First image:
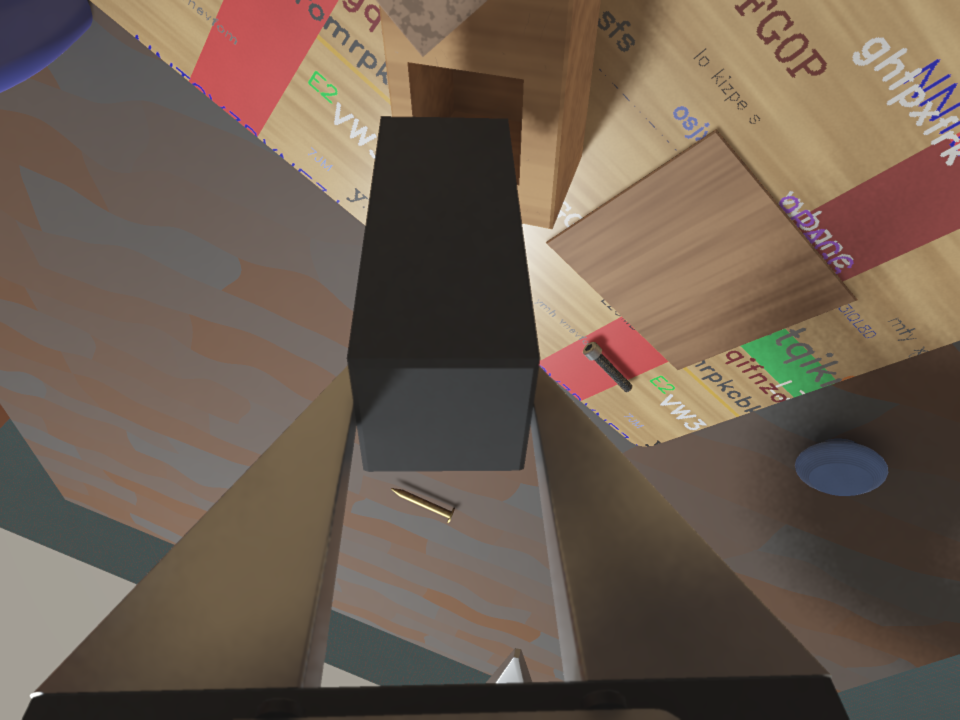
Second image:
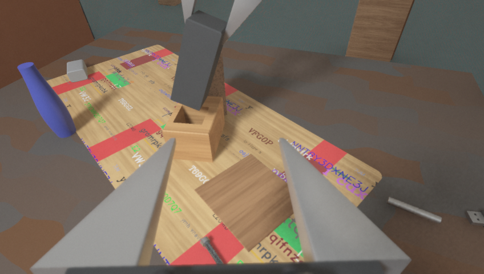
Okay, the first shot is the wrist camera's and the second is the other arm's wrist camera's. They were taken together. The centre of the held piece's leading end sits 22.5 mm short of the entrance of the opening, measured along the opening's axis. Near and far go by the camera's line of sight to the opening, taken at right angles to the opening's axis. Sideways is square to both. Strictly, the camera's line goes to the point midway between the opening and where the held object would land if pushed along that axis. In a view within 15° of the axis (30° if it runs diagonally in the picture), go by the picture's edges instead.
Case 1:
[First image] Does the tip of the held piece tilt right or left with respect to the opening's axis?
left
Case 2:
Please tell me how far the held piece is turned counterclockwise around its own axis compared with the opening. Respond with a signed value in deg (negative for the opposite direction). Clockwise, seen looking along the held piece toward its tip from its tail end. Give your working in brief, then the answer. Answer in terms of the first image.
Across its tip, its midline runs from (389, 170) to (499, 172)
Matched to the opening, that would run from (389, 172) to (499, 170)
So it's rolled about 2° clockwise
Answer: -2
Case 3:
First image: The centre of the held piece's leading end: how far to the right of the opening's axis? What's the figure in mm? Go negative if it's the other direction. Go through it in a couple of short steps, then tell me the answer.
Tip at (444, 171), opening at (466, 126)
Gap along the axis ≈ 22.5 mm
Pushed straight in, it lands at (470, 129)
Its miss has a component of 5.5 px right
Scale that way ≈ 3.49 px/mm
Offset = 5.5 / 3.49 = 1.6 mm
Answer: 1.6
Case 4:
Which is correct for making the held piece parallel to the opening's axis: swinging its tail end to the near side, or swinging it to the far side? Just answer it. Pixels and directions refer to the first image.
far side
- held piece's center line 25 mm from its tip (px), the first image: (444, 225)
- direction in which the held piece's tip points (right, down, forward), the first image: [-0.04, -0.72, 0.69]
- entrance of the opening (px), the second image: (191, 114)
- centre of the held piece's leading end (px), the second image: (189, 98)
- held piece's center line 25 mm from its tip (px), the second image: (194, 79)
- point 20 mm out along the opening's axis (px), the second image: (188, 100)
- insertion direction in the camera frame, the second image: [0.02, 0.74, 0.67]
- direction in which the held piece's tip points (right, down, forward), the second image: [-0.33, 0.70, 0.63]
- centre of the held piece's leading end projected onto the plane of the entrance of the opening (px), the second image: (192, 114)
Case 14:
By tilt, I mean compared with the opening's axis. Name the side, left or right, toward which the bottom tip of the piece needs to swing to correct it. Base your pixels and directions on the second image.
right
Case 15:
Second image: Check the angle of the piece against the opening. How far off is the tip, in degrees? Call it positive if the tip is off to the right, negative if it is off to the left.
-20°
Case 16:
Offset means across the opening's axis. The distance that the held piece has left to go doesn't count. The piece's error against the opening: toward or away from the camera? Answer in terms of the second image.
Toward
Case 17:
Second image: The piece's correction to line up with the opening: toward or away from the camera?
Away
